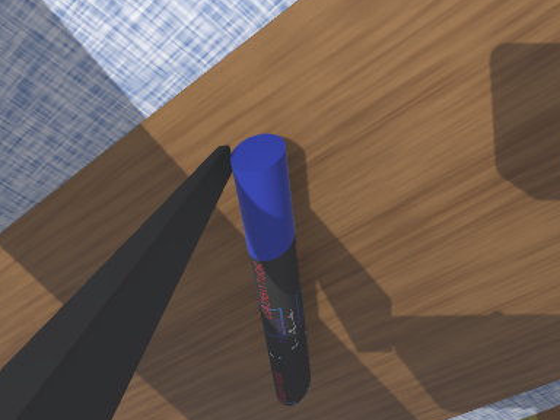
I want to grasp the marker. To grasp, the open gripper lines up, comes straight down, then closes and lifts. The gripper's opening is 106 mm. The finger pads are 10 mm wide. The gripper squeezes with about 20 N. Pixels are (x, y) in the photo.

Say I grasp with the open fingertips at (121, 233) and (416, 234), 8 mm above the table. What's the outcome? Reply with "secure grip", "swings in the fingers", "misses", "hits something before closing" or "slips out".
secure grip
